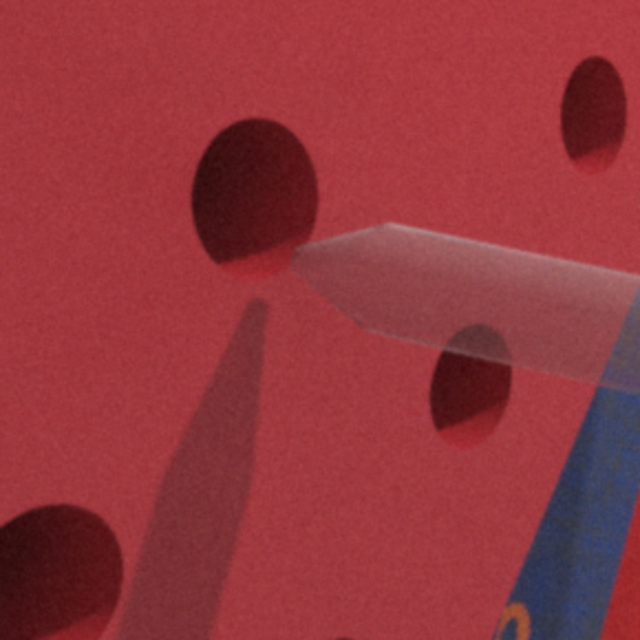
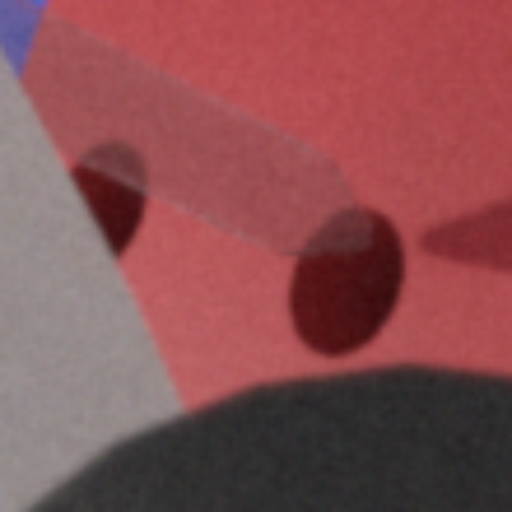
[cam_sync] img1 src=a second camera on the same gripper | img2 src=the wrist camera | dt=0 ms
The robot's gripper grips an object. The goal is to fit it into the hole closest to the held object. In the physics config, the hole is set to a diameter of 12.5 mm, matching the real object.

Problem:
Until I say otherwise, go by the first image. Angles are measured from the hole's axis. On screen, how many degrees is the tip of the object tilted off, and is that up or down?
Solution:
2.4°, up

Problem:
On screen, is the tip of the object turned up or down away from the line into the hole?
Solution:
up

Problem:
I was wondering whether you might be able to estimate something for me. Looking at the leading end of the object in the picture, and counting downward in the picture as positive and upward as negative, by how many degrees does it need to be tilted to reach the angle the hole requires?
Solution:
+2.4°

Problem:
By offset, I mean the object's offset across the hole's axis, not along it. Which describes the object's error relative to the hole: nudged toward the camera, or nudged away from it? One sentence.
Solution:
It's nudged away from the camera.

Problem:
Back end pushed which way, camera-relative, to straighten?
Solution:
Toward the camera.

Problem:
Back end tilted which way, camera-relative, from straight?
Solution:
Away from the camera.

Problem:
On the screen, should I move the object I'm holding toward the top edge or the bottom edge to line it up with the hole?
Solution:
top

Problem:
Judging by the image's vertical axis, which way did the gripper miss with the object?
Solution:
Down
